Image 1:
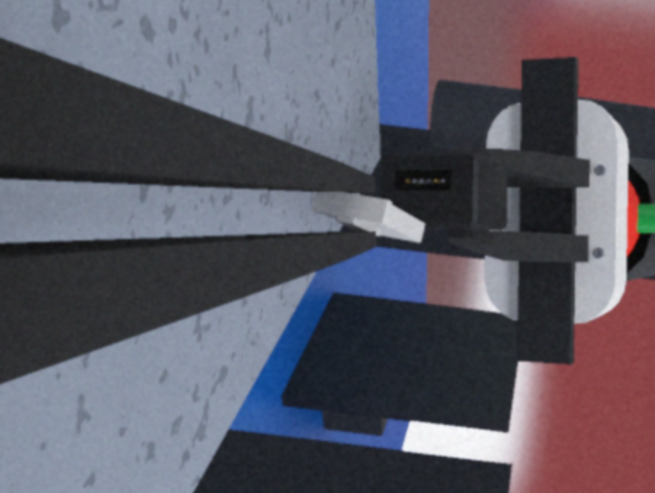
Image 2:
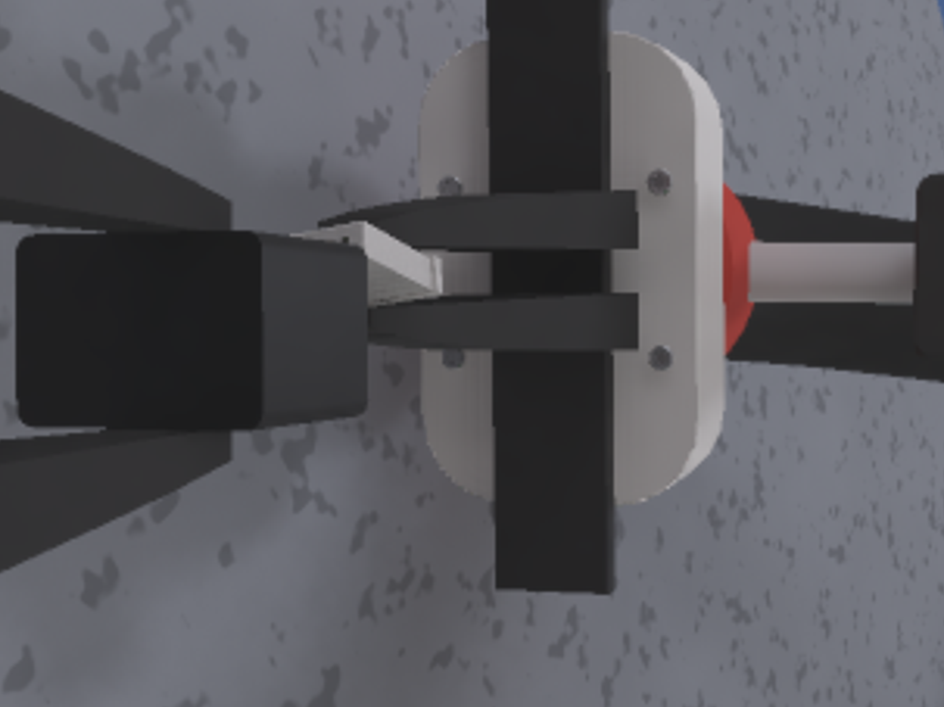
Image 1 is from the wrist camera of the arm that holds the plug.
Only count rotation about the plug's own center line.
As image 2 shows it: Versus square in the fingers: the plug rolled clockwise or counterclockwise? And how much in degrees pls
Counterclockwise, 9°
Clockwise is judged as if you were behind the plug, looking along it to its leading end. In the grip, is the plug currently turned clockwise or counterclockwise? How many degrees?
Clockwise, 9°
